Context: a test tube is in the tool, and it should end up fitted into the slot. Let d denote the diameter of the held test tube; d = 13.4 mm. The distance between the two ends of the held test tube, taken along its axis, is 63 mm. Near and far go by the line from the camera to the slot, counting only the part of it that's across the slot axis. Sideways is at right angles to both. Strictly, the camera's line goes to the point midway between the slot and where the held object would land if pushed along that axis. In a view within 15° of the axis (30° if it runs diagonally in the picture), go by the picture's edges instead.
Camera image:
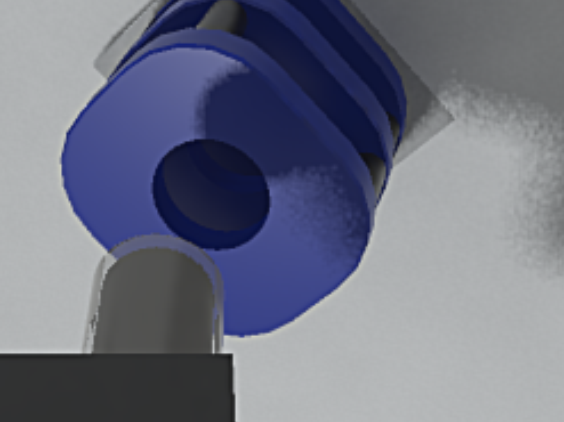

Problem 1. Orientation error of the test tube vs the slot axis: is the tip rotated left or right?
left
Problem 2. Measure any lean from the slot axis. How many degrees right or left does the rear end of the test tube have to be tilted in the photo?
13° left.
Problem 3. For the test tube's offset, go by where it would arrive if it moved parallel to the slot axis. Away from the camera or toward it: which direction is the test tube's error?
Toward the camera.
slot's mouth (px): (210, 196)
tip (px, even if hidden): (158, 285)
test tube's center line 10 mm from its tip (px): (153, 344)
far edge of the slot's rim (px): (186, 241)
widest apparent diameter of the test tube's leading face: 119 px
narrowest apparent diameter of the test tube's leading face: 98 px
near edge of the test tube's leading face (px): (182, 239)
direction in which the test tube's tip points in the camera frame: [0.03, -0.68, 0.74]
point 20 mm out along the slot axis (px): (165, 280)
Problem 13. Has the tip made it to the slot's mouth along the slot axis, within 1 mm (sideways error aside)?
no
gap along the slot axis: 26.9 mm
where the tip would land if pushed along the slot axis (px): (221, 169)
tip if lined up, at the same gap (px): (147, 314)
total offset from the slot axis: 3.8 mm
